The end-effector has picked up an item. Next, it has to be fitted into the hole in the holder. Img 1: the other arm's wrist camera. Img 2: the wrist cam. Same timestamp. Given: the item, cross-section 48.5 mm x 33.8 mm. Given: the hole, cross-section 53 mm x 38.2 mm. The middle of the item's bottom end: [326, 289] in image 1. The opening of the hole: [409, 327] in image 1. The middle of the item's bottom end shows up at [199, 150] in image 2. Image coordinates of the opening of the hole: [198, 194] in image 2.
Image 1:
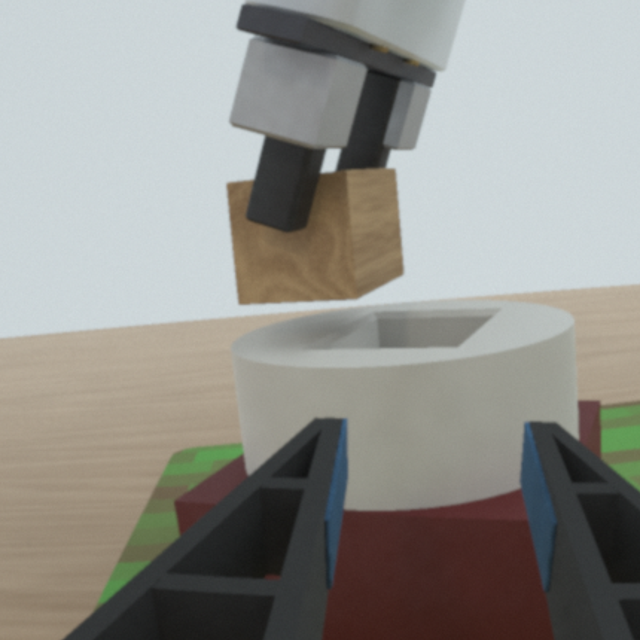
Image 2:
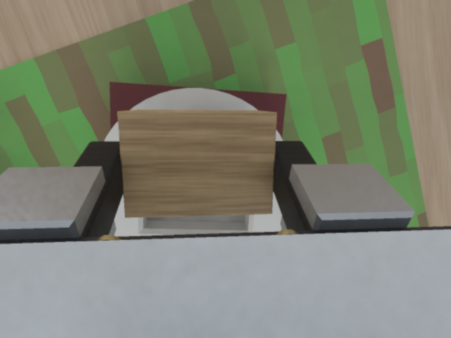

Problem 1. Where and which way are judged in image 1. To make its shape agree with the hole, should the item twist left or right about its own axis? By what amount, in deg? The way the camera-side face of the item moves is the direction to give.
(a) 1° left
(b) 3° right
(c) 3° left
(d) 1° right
c

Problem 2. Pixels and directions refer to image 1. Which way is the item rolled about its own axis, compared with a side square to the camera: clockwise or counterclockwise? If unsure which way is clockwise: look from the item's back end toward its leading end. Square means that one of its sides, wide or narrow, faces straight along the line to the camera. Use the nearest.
Clockwise

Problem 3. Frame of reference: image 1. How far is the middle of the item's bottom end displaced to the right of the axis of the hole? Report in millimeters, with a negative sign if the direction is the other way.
-22.5

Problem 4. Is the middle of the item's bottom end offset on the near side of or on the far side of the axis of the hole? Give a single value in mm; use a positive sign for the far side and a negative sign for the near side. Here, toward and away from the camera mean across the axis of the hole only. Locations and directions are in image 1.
+8.0

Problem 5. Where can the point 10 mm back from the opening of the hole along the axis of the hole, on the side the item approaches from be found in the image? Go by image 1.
[406, 291]

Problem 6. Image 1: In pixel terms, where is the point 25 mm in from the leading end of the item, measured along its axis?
[319, 202]

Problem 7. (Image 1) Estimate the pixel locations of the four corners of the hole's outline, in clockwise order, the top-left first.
[309, 348], [376, 312], [495, 309], [452, 345]

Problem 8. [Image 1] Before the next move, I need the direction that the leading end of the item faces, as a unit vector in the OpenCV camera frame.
[0.08, 0.98, 0.19]

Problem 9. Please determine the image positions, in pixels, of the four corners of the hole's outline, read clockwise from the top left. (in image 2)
[142, 153], [255, 158], [248, 232], [142, 230]

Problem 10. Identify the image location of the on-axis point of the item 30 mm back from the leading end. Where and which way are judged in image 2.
[199, 164]

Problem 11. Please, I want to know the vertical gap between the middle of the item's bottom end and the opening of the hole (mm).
11.8 mm

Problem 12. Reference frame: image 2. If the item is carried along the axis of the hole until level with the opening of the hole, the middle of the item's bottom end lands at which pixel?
[199, 146]

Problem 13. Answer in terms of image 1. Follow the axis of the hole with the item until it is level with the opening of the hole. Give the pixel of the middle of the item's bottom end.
[330, 329]

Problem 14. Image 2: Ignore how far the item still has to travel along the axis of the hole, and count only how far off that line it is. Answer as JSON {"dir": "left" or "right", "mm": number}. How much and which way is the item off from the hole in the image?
{"dir": "right", "mm": 1.1}

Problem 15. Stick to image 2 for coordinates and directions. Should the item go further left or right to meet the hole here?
left

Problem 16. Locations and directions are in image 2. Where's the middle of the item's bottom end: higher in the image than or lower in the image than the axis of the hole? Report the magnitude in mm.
Higher, 23.9 mm

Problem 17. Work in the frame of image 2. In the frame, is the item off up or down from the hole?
up
